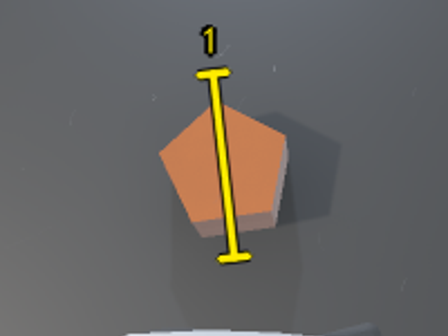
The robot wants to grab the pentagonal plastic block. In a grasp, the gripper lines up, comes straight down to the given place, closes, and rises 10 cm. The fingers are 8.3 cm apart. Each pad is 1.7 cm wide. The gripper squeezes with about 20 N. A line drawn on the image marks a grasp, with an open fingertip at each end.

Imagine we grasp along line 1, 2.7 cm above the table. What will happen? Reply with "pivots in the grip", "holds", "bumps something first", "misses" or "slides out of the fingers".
holds
